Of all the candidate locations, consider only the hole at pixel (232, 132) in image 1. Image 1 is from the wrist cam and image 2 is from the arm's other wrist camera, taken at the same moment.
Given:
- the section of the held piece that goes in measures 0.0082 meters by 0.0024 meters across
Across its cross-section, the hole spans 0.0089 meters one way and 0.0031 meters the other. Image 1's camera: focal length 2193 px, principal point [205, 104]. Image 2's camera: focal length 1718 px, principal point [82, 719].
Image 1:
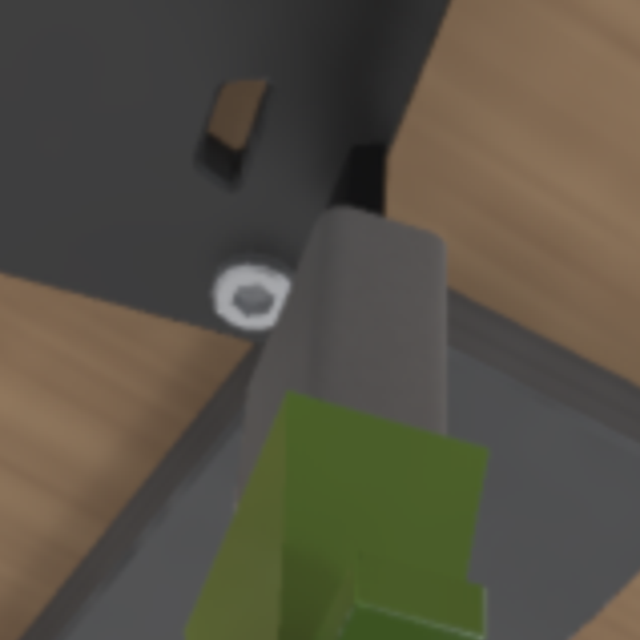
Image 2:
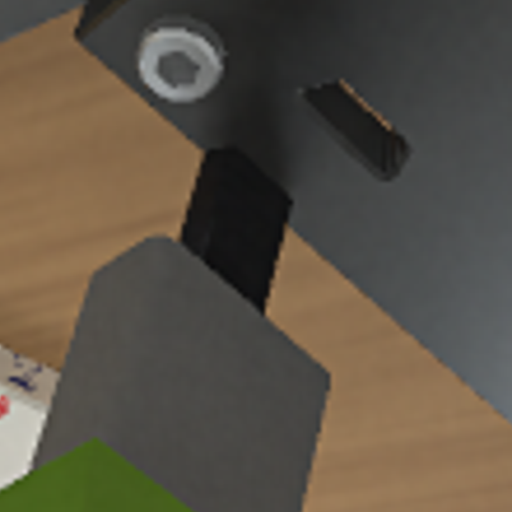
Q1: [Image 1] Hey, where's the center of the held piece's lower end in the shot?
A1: [353, 183]

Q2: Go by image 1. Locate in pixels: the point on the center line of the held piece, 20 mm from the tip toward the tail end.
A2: [341, 380]

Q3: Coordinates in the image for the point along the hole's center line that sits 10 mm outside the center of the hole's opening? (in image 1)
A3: [219, 222]

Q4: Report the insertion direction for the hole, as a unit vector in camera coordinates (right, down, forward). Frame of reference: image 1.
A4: [0.09, -0.56, 0.82]

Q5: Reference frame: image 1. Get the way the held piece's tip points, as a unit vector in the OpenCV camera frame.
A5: [0.09, -0.56, 0.82]

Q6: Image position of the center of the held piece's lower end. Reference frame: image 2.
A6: [253, 179]

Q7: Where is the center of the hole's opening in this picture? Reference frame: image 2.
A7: [357, 128]

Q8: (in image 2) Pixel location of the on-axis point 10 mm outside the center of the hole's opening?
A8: [333, 233]

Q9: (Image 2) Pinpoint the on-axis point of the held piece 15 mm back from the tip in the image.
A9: [211, 334]

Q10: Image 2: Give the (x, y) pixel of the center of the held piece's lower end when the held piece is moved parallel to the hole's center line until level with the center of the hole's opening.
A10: [253, 177]

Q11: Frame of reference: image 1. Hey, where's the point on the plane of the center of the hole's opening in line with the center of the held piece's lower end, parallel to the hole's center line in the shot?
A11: [353, 182]

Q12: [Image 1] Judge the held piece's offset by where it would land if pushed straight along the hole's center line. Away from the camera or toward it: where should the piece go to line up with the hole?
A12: Toward it

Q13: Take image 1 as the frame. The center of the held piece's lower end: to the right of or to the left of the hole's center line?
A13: Right
